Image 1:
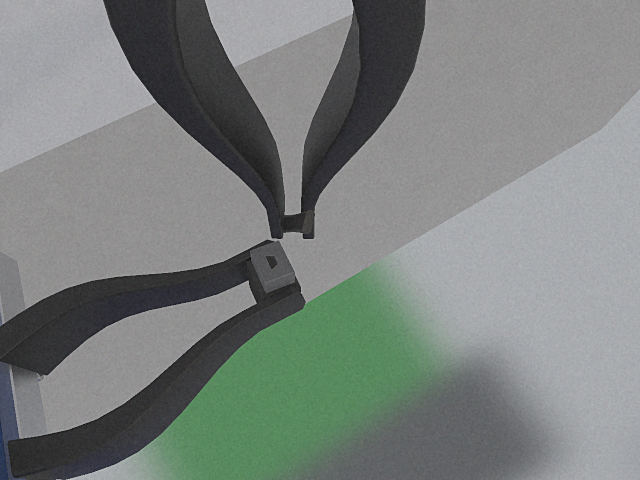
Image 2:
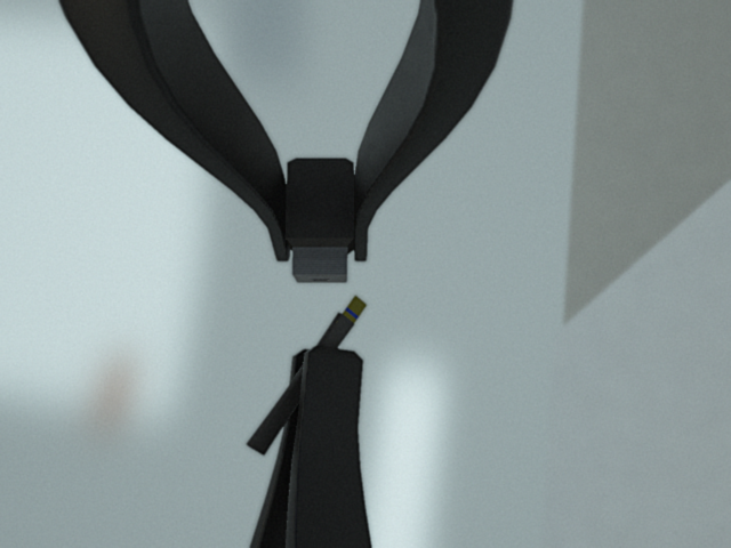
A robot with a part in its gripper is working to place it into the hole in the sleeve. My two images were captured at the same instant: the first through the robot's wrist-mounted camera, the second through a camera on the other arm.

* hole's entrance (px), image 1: (272, 260)
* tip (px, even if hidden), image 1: (279, 224)
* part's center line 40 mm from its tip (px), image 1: (305, 222)
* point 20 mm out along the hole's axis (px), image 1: (269, 224)
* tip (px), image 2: (359, 299)
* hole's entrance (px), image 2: (320, 279)
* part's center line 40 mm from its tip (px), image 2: (263, 438)
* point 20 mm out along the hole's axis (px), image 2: (319, 365)
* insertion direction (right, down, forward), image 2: [0.00, -0.98, 0.18]
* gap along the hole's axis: 3.7 mm
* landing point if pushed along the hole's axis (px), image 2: (359, 284)
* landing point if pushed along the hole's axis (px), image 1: (279, 230)

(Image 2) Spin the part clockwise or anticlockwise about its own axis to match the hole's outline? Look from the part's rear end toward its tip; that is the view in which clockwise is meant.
anticlockwise

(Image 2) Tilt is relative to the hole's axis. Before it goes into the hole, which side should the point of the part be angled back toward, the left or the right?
It should be angled back toward the left.

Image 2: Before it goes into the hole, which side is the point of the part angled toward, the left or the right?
It's angled toward the right.

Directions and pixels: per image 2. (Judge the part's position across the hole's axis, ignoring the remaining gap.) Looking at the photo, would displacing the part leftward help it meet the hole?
Yes

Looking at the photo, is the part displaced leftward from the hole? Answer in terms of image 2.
No

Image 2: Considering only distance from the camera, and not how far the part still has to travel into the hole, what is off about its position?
It is too far from the camera

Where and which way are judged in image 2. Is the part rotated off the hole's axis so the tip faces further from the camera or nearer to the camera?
further

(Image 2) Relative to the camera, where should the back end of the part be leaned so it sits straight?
Away from the camera
